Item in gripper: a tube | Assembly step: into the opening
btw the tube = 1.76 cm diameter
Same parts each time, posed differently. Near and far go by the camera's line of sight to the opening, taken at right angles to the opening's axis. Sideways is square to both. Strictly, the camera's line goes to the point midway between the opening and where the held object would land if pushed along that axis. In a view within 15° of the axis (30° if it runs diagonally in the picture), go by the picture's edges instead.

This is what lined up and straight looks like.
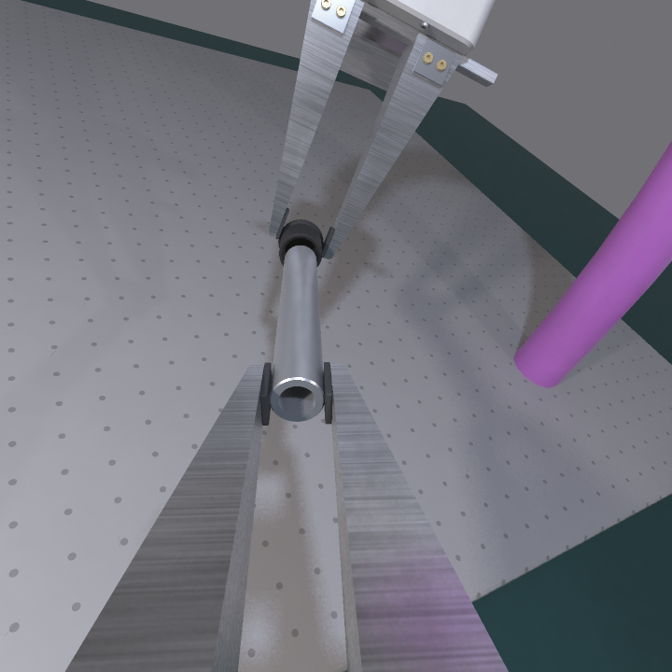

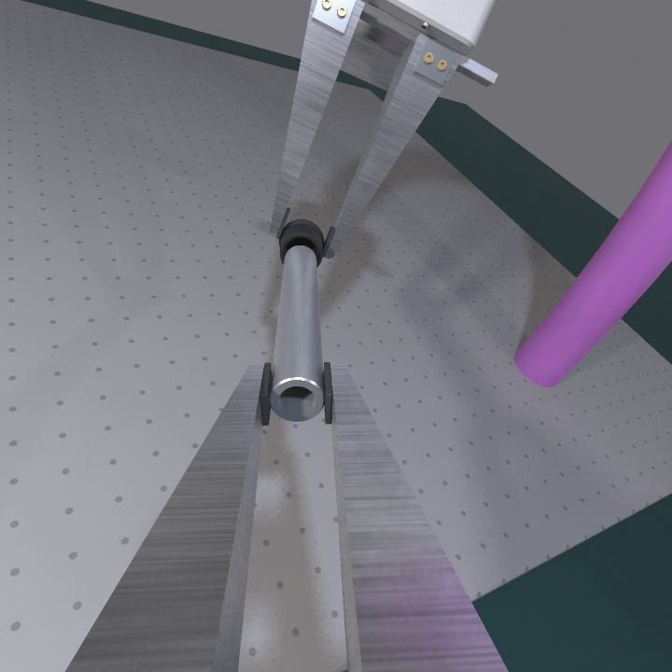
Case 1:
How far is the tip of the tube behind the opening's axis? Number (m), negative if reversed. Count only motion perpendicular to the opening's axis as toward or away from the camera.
0.0000
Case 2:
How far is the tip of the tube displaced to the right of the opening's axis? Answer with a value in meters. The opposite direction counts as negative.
-0.0004
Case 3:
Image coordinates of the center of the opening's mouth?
(301, 254)
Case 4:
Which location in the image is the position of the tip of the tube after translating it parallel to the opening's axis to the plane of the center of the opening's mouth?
(300, 254)
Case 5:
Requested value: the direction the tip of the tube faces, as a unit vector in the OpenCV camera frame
[-0.06, -0.50, 0.86]

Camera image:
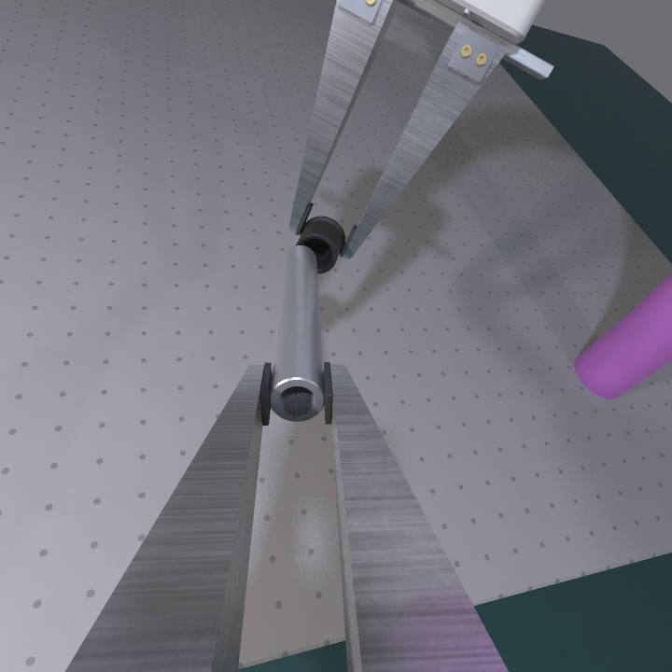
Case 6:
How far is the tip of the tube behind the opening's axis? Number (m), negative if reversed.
+0.0030
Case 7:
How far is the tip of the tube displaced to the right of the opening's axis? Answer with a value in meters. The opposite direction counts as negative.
-0.0061
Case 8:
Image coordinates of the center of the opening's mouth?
(315, 254)
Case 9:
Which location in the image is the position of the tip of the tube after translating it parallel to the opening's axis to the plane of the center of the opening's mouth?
(303, 254)
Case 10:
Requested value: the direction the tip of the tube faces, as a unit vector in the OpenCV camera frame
[-0.06, -0.50, 0.86]

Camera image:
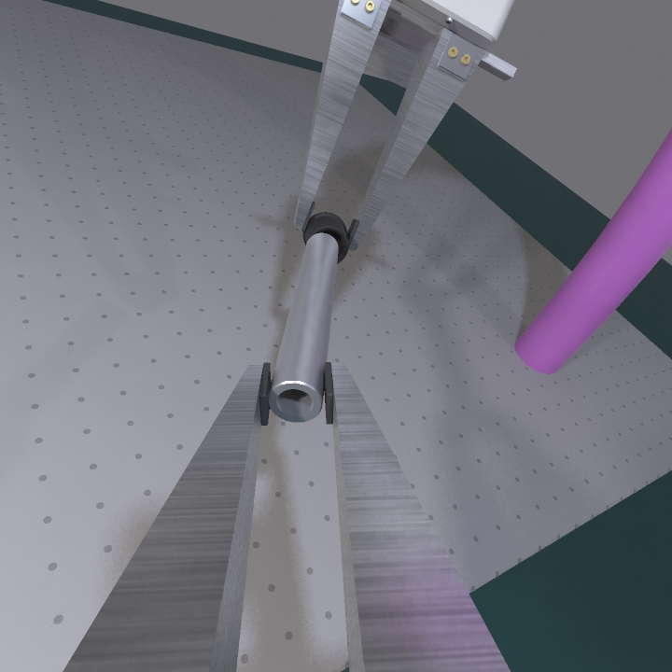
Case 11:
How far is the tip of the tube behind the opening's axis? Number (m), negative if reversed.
-0.0057
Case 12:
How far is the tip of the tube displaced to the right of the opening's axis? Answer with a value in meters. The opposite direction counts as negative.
-0.0033
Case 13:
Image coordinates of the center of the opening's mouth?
(328, 246)
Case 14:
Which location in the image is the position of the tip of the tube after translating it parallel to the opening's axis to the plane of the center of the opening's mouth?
(320, 238)
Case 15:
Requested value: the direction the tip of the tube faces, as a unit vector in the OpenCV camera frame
[0.04, -0.55, 0.83]

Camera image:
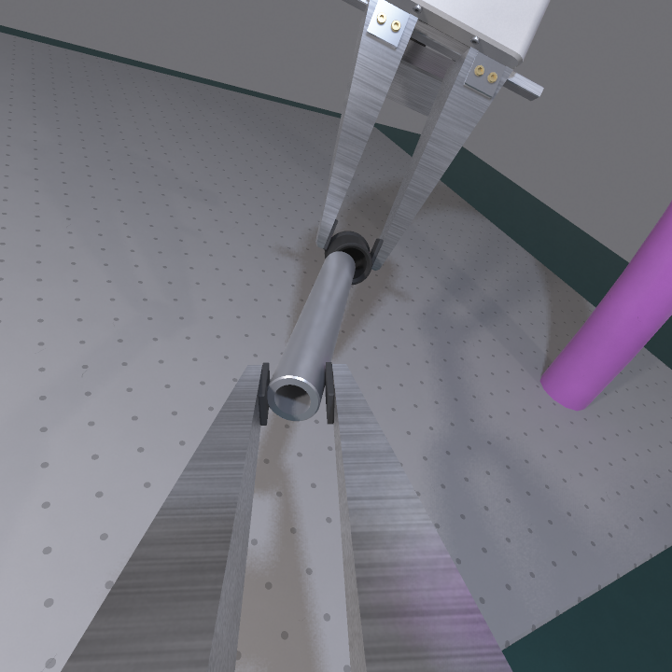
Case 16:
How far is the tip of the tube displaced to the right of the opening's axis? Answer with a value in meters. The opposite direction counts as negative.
-0.0063
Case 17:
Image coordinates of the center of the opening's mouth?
(350, 264)
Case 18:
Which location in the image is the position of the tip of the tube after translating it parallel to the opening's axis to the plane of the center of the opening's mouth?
(339, 265)
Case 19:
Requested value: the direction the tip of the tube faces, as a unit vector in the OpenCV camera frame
[0.13, -0.47, 0.87]

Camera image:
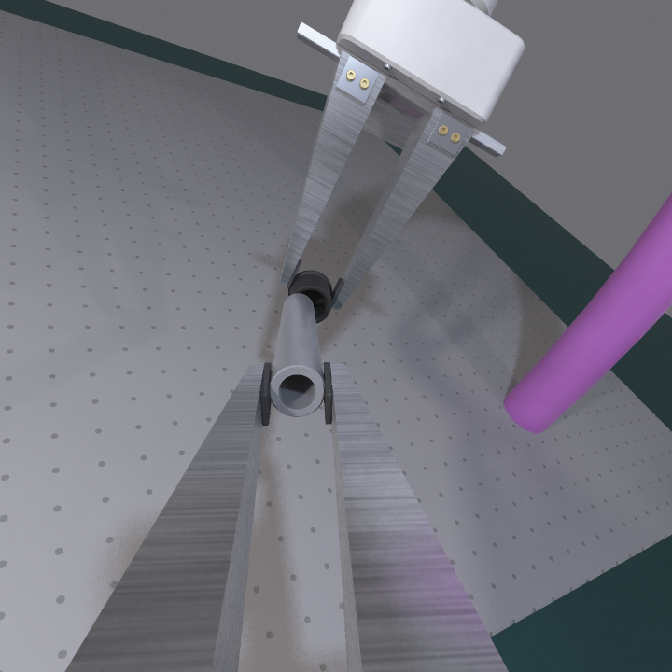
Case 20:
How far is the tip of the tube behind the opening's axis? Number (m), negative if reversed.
-0.0002
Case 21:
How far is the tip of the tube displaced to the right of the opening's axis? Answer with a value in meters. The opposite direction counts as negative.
-0.0070
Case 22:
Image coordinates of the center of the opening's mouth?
(310, 305)
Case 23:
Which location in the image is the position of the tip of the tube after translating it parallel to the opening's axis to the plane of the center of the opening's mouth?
(298, 305)
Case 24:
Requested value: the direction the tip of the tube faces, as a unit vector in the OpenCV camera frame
[-0.08, -0.27, 0.96]

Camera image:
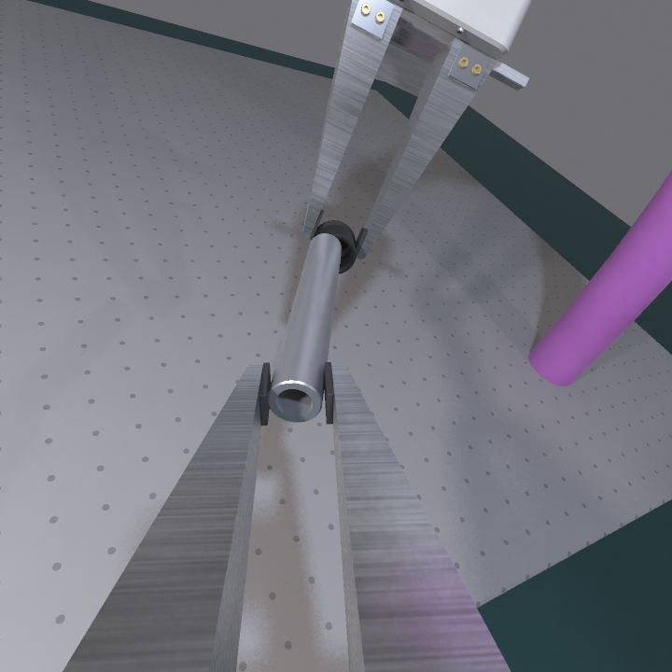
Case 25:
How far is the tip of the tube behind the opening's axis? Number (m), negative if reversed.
-0.0094
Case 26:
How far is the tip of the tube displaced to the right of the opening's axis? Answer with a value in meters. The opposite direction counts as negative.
-0.0050
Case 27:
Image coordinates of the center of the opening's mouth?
(335, 255)
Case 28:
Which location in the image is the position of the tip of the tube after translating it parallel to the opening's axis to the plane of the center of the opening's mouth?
(324, 240)
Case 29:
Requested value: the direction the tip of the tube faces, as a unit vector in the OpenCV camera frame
[0.06, -0.55, 0.83]

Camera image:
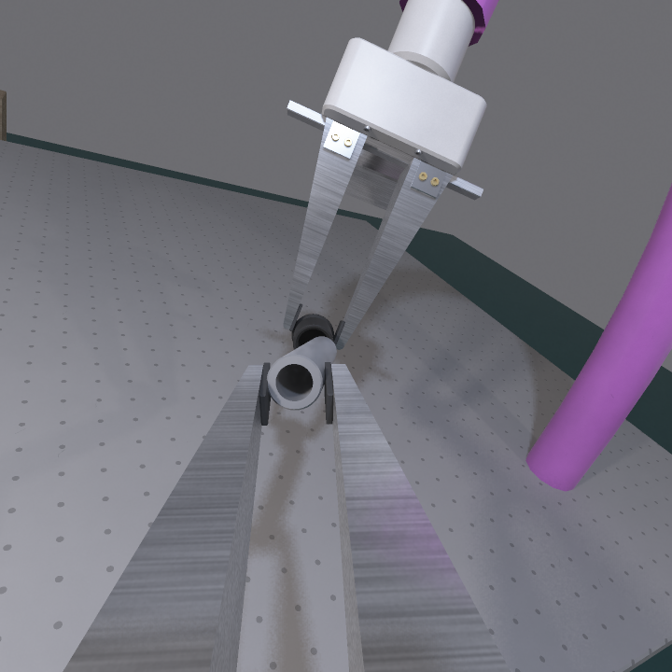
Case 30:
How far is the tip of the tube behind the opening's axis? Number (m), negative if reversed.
+0.0021
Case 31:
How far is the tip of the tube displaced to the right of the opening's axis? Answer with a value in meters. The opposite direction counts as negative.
+0.0044
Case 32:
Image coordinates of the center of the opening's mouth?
(313, 344)
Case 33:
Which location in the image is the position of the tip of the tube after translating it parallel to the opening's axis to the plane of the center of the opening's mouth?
(321, 347)
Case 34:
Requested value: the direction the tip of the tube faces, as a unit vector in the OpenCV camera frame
[0.04, -0.04, 1.00]
